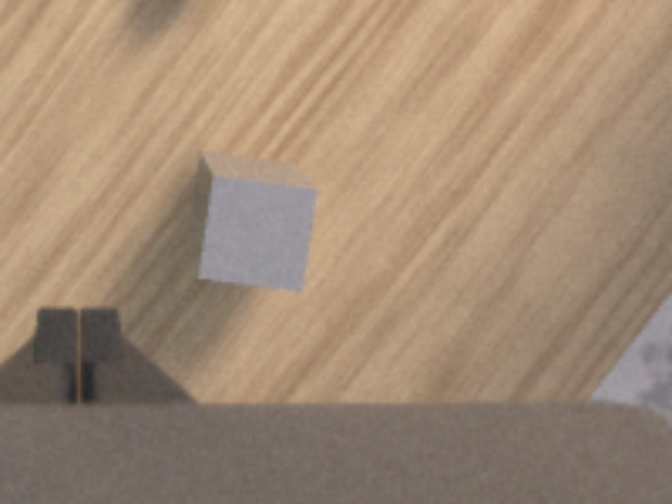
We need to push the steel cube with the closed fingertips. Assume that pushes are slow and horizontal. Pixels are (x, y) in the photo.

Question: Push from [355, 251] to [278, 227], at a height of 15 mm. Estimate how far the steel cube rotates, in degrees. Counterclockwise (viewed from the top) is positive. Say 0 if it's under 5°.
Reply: 0

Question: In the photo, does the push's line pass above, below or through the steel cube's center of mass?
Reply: Through it

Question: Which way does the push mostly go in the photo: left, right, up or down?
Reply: left
